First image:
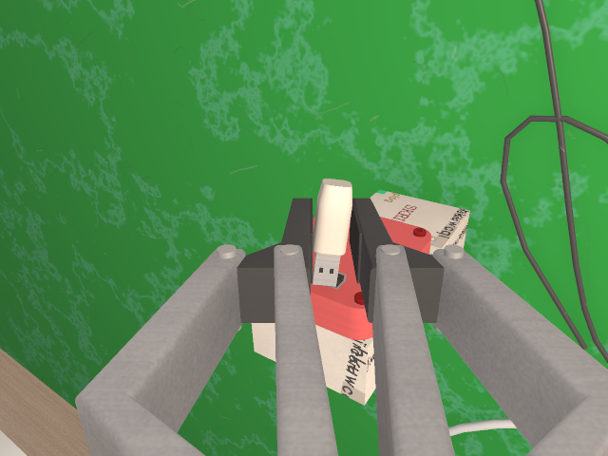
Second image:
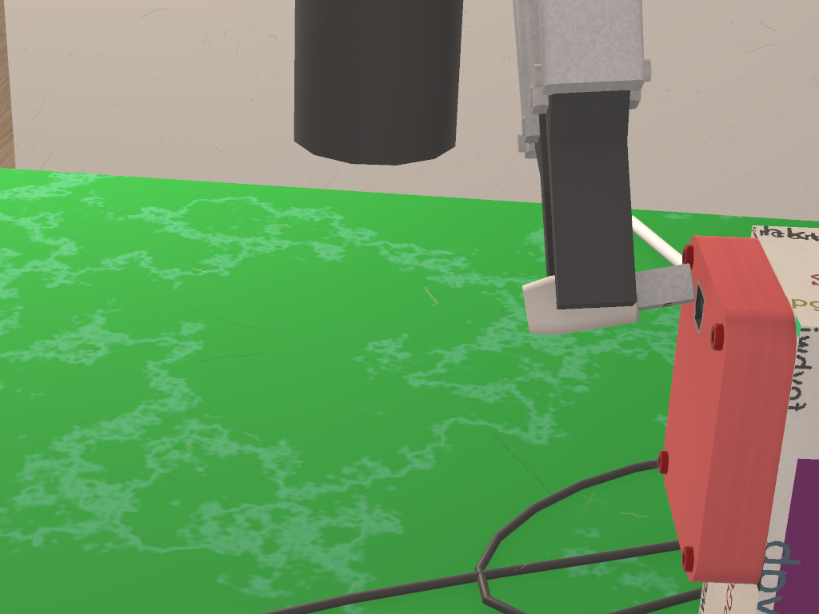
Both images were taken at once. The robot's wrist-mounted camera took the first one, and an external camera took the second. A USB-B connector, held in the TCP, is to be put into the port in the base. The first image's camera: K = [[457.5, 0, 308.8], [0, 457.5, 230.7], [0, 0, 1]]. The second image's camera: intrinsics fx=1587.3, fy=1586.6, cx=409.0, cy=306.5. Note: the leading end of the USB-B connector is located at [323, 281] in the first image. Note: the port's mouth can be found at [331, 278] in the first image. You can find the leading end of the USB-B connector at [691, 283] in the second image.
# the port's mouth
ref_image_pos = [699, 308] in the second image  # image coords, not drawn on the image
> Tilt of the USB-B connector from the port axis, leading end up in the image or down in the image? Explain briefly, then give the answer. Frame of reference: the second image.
Leading end at [691, 283]
30 mm back along its center line: [549, 306]
If it were straight, that would be at [548, 277]
The difference has a component of 28.8 px down in the image
At about 4.76 px/mm, that's 28.8 / 4.76 = 6.1 mm
Its rear end leans asin(6.1 / 30) = 12° that way, so its leading end points up in the image
Answer: Up
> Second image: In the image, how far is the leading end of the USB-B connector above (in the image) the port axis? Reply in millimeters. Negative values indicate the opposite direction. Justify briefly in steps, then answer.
Leading end at [691, 283], port at [699, 308]
Gap along the axis ≈ 2.1 mm
Pushed straight in, it lands at [702, 283]
Its miss has a component of 24.7 px up in the image
Scale that way ≈ 4.77 px/mm
Offset = 24.7 / 4.77 = 5.2 mm
Answer: 5.2
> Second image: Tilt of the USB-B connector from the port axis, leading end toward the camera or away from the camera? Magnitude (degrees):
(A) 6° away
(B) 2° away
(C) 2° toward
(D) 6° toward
D
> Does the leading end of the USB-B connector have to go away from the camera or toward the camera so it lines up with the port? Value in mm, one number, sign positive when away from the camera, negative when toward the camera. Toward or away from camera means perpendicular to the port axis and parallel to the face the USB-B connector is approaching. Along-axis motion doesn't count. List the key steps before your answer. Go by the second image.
The second image: leading end at [691, 283], port at [699, 308]
The first image: leading end at [323, 281], port at [331, 278]
Let g be the gap along the axis, d the offset away from the second image's camera, and s the offset downward in the second image
s ≈ -5.2 mm
In the second image it looks 1.7 mm out along the axis: 0.98 g + 0.18 d = 1.7
In the first image it looks -2.7 mm across the axis (right is positive): 0.99 d + 0.11 s = -2.7
Solving: g = 2.1 mm, d = -2.1 mm
Answer: 2.1
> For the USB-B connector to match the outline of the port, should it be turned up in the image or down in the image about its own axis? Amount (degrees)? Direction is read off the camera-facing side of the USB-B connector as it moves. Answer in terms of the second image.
Down, 33°
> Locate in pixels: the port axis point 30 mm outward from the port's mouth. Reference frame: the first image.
[332, 202]
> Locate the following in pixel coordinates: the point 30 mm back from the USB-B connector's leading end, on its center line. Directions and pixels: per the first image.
[335, 197]
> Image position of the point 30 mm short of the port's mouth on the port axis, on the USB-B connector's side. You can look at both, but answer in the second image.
[556, 302]
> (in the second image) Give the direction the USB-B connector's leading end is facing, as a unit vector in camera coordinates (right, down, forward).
[0.98, -0.16, -0.10]
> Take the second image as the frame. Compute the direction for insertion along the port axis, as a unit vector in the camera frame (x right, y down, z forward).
[1.00, 0.04, 0.00]
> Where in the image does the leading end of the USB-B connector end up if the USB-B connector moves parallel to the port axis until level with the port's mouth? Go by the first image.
[323, 286]
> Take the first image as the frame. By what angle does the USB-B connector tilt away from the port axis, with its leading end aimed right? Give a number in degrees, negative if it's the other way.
-7
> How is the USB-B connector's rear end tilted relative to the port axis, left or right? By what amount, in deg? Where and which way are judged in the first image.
Right, 7°
